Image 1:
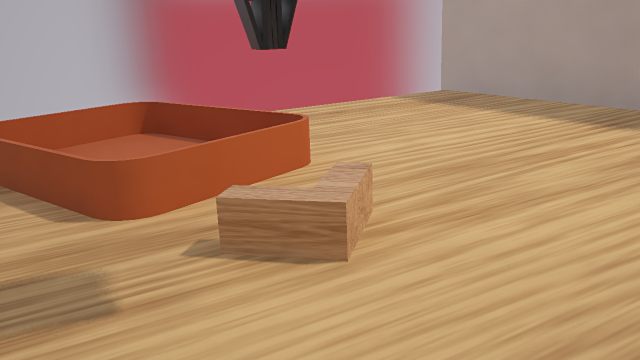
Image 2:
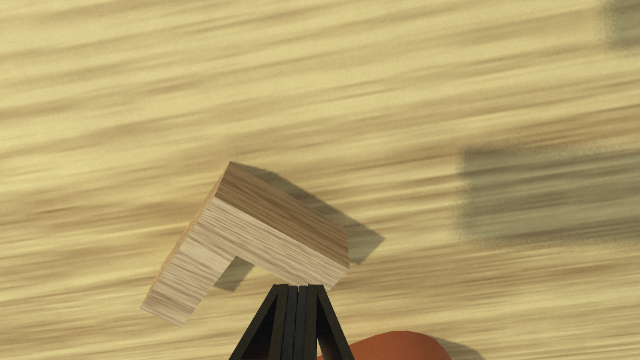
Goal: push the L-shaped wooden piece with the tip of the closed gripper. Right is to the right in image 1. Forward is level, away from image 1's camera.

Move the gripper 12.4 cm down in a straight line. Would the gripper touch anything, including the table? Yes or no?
Yes
